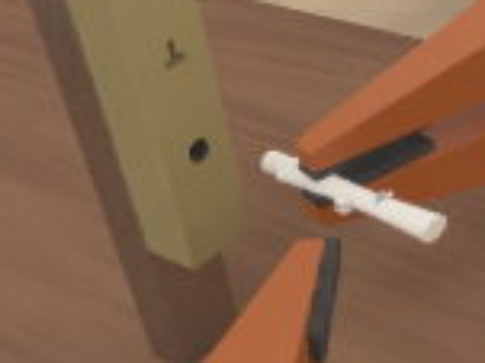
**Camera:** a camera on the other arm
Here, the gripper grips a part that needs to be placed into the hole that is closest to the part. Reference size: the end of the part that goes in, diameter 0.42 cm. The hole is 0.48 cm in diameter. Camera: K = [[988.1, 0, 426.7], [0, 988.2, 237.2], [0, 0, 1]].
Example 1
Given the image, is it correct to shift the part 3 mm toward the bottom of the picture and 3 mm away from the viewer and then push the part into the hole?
Not yet. That move goes the wrong way. Tilt the part's rear end 3° toward the top of the picture and 3° away from the viewer, pivoting on its tip. Shift the part 3 mm toward the bottom of the picture and 3 mm toward the viewer. Then push it straight in.
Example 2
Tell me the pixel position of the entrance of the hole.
(199, 150)
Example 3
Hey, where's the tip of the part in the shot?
(270, 161)
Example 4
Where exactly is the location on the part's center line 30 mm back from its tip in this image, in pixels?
(394, 212)
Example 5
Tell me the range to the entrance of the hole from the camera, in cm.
19.1 cm
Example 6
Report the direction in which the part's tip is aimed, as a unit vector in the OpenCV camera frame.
[-0.77, -0.33, 0.55]
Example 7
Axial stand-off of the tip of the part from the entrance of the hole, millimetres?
15 mm
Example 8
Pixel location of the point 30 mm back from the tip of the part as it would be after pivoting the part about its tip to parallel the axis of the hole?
(402, 206)
